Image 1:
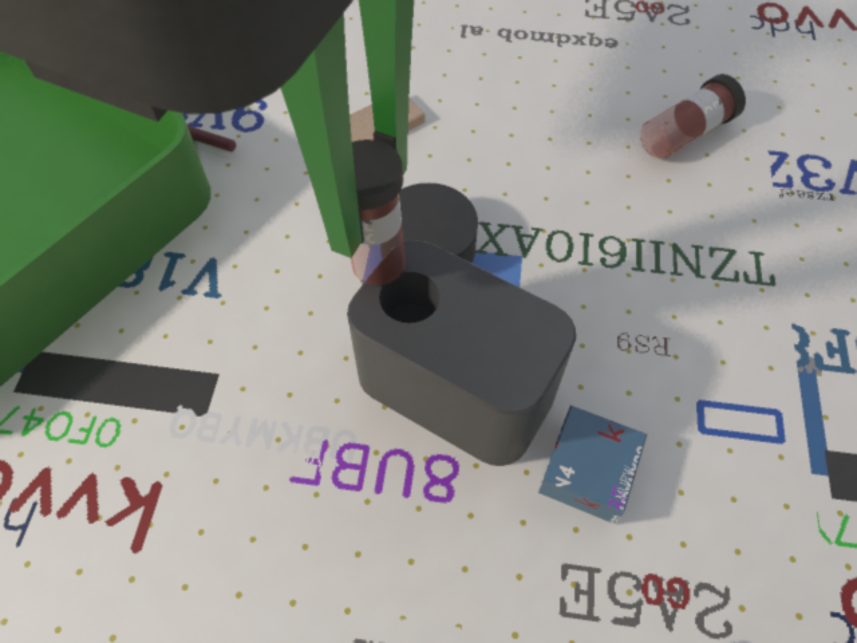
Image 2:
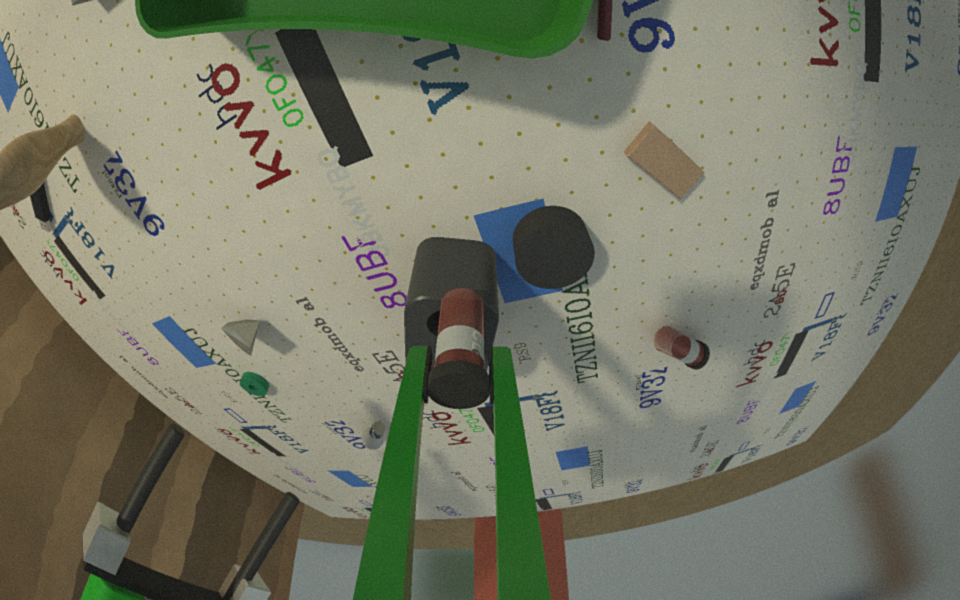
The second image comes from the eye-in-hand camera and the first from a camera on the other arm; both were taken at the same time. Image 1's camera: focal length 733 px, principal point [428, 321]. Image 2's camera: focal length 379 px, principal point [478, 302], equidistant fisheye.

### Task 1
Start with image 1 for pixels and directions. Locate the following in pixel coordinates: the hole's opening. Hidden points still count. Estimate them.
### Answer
[409, 297]

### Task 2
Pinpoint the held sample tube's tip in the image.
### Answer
[378, 264]

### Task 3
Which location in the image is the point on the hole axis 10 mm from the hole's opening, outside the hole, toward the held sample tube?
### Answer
[408, 278]

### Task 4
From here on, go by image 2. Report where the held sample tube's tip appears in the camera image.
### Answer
[462, 302]

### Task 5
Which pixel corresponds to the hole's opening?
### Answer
[448, 324]

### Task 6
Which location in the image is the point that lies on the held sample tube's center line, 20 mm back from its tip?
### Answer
[460, 339]

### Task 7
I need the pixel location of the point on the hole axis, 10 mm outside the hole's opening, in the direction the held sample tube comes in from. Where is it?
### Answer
[446, 342]

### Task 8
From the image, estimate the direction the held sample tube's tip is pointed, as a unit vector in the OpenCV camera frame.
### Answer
[0.00, -0.67, 0.75]

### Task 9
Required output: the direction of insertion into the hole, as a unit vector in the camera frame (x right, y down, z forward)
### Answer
[0.00, -0.69, 0.72]

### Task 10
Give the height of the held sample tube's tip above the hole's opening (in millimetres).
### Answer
0.4

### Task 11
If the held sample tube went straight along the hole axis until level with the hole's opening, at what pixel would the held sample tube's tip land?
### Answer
[462, 301]

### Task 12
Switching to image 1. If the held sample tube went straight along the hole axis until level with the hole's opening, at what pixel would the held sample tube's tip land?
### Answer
[378, 265]

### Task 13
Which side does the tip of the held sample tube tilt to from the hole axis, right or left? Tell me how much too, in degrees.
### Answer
2° right

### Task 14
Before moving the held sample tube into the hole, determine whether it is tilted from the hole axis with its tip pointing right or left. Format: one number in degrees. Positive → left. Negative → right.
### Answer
-2

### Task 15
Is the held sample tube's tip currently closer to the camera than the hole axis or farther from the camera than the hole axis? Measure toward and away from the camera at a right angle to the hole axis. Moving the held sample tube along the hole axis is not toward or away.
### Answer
farther
